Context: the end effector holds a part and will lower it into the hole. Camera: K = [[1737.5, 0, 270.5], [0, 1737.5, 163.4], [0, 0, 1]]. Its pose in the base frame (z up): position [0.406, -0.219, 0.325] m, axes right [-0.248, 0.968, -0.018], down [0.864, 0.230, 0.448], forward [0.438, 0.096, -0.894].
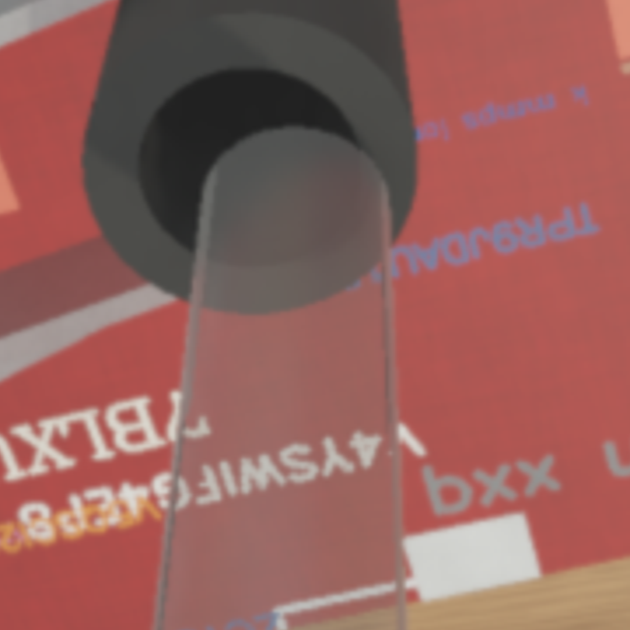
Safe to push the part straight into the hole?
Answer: Not yet. Tilt the part's rear end 6 degrees to the near side, pivoting on its tip. Shift the part 4.4 mm left and 2.0 mm to the near side. Then push it straight in.
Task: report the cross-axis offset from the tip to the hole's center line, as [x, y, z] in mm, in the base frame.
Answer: [-1.0, -4.7, 0.0]
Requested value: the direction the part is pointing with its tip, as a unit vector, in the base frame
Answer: [-0.11, -0.01, -0.99]
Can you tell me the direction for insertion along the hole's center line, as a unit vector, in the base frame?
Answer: [0.00, 0.00, -1.00]
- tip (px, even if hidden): (295, 201)
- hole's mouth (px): (249, 170)
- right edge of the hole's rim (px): (361, 174)
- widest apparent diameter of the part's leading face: 167 px
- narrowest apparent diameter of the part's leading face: 137 px
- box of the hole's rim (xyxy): [138, 67, 361, 267]
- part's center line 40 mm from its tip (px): (284, 506)
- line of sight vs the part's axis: 34 degrees
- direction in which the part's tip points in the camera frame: [0.03, -0.55, 0.84]
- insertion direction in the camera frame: [0.02, -0.45, 0.89]
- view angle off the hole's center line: 27 degrees
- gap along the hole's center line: 2.0 mm
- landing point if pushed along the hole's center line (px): (295, 191)
